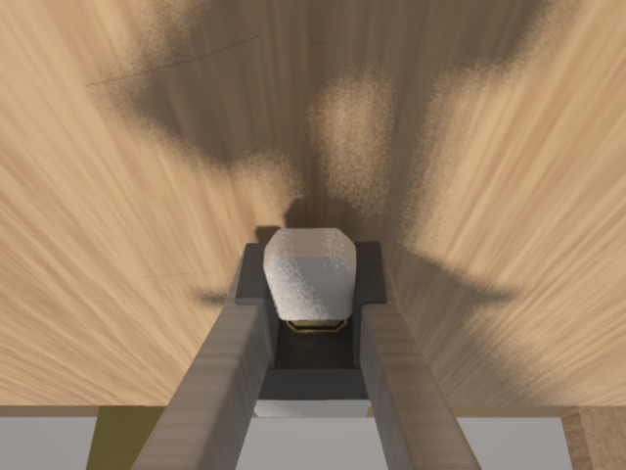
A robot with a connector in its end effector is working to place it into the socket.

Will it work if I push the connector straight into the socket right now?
Yes. It's lined up and straight, so push it straight in.
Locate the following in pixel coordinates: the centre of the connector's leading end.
(316,317)
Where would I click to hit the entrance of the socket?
(316,320)
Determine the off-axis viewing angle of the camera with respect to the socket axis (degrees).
20°
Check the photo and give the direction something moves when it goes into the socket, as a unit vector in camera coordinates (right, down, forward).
[0.03, 0.50, 0.86]
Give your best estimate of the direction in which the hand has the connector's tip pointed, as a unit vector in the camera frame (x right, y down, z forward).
[0.03, 0.50, 0.86]
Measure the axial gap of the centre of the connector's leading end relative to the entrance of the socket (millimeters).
2.3 mm
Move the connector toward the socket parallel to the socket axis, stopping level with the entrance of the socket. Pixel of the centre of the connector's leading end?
(316,320)
